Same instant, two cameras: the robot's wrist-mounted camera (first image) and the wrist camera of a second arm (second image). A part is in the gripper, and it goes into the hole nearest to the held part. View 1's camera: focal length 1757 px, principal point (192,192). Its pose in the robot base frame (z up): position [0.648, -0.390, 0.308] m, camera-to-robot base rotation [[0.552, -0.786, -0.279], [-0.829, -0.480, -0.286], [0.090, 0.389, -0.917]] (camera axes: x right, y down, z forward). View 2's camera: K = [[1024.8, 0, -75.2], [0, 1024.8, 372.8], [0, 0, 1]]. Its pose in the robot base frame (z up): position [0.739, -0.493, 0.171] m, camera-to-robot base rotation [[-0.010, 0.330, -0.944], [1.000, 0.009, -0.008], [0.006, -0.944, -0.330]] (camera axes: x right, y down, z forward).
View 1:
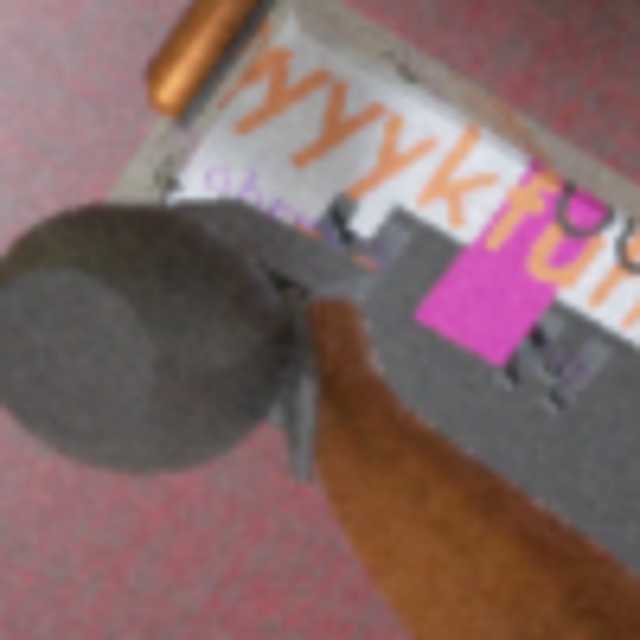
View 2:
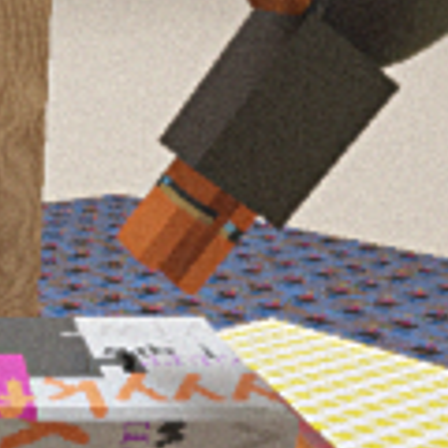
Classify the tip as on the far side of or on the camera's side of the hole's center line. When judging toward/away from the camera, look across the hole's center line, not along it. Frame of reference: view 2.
Far side
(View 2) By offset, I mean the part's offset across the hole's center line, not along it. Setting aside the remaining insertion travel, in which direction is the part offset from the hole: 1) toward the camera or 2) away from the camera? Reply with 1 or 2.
2
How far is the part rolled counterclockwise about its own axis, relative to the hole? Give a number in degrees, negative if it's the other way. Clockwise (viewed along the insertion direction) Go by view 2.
9
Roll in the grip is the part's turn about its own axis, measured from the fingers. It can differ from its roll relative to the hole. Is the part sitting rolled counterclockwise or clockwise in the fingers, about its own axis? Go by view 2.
Clockwise
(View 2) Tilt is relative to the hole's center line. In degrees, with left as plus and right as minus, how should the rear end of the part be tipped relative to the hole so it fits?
+33°
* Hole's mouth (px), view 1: (350,248)
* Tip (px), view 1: (317,286)
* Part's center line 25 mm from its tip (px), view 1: (240,307)
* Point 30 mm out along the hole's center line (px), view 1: (399,373)
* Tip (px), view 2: (153,266)
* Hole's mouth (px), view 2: (104,361)
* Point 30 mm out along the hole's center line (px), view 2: (118,155)
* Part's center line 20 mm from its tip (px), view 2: (243,150)
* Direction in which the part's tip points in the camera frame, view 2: [-0.56, 0.77, 0.31]
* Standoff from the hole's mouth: 14.0 mm
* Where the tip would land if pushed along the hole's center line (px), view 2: (145,358)
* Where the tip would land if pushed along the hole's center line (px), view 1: (299,233)
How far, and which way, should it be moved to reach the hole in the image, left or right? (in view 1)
5.0 mm right
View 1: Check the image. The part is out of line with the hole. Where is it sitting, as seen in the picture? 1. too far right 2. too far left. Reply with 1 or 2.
2
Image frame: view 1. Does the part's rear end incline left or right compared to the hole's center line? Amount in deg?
Left, 17°
